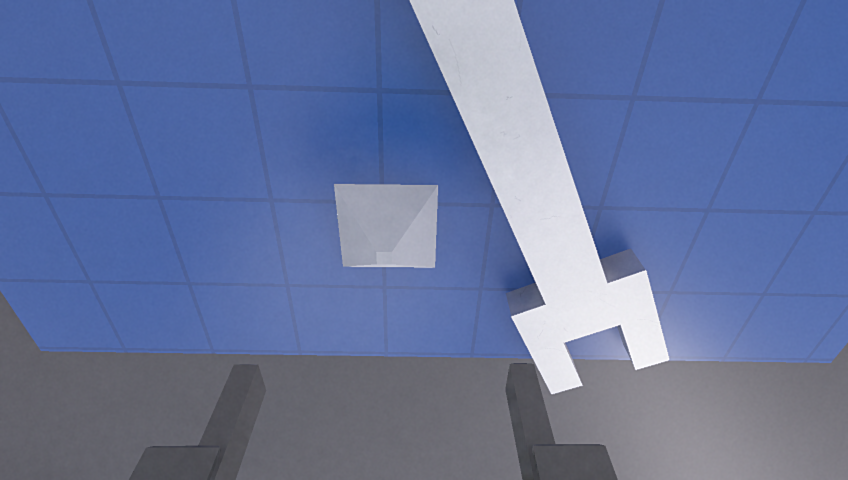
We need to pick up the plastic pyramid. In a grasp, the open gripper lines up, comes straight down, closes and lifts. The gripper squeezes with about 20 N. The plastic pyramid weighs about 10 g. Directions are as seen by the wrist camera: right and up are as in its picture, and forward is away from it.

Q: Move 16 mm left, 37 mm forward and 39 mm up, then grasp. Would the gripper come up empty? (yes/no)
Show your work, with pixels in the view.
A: Open fingertips: [258, 239] and [446, 238]
Their height above the table: 10 mm
Way in: clear.
The fingers overlap it by 10 mm from their tips.
They meet a corner or a slope.
That's too steep for friction to hold.
Answer: yes
